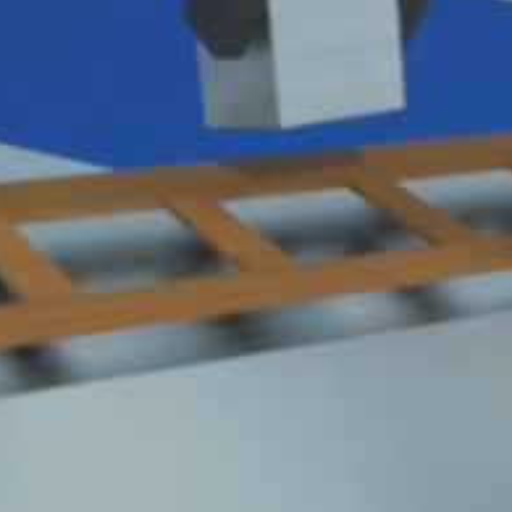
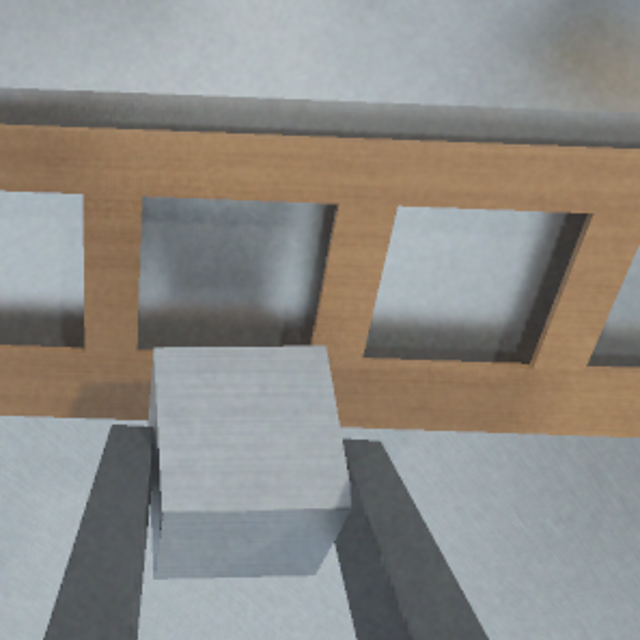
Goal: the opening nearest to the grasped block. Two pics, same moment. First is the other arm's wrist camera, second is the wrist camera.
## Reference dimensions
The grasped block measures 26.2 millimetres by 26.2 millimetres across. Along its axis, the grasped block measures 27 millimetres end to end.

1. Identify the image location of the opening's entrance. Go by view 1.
[324, 219]

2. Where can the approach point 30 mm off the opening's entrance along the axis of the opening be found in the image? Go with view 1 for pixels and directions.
[350, 54]

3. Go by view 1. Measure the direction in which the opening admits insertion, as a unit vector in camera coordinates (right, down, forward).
[-0.10, 0.84, 0.54]

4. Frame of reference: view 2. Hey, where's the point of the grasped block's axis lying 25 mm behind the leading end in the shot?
[244, 534]

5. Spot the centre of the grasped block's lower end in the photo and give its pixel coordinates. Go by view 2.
[230, 391]

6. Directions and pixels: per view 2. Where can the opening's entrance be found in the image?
[231, 284]

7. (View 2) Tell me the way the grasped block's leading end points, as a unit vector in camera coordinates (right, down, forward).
[-0.04, -0.85, 0.52]

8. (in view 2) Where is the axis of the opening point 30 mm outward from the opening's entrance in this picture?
[244, 396]

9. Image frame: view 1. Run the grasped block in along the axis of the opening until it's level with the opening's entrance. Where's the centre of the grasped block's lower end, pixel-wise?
[292, 196]

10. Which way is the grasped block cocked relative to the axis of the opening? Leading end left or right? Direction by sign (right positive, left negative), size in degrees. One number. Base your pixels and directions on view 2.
0

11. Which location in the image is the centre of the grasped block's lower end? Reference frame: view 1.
[303, 118]

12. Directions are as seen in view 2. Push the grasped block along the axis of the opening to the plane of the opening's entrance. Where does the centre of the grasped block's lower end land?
[225, 338]

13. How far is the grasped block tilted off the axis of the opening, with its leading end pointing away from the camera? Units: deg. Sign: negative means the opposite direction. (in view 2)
-19

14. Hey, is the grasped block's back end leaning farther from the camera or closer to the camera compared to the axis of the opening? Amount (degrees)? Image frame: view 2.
Farther, 19°

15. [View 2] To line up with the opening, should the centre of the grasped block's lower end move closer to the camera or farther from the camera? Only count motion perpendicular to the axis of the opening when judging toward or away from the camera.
Closer

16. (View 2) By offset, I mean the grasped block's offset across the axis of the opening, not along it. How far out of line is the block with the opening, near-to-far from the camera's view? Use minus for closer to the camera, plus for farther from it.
+11.0 mm

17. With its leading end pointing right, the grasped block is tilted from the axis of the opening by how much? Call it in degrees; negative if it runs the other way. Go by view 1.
14

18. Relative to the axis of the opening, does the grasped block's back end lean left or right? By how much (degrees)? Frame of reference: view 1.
Left, 14°

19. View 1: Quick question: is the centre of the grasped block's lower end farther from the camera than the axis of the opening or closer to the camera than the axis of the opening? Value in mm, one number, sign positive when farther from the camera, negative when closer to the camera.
9.1

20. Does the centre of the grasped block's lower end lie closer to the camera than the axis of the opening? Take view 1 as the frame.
No
